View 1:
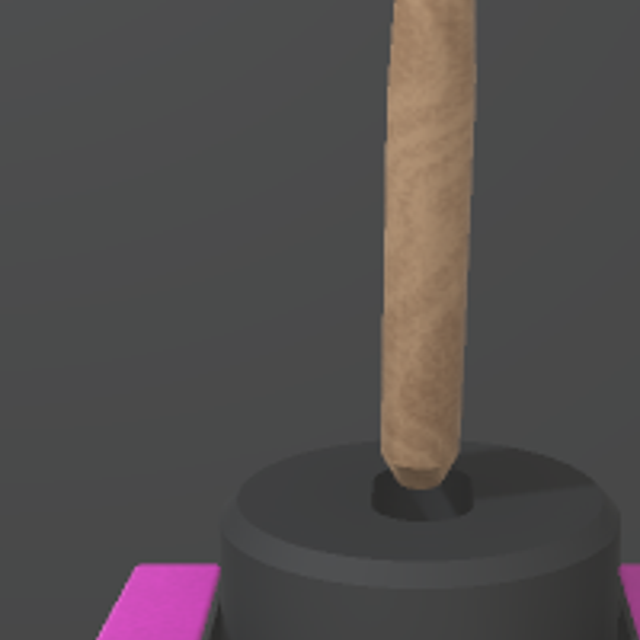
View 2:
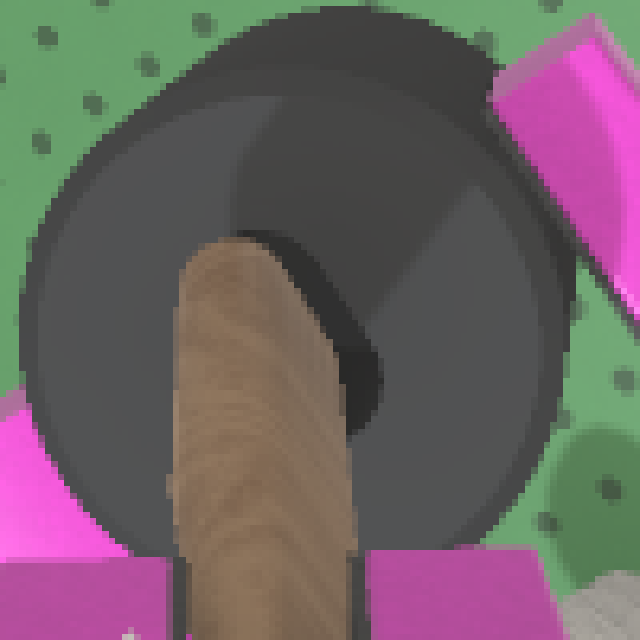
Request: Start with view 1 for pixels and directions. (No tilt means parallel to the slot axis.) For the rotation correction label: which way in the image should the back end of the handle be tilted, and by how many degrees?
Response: Left, 2°

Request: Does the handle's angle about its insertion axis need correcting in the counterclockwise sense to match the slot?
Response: Yes.

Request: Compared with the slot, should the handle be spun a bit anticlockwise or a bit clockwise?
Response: anticlockwise

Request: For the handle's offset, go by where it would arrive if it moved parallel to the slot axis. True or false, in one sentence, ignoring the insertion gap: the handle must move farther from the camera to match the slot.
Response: False, it must not move farther from the camera.

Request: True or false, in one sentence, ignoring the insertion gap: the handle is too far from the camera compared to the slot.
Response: True, it is too far from the camera.

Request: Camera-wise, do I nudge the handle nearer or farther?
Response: nearer

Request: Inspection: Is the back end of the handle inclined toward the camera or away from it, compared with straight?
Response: The back end is inclined 12° toward the camera.
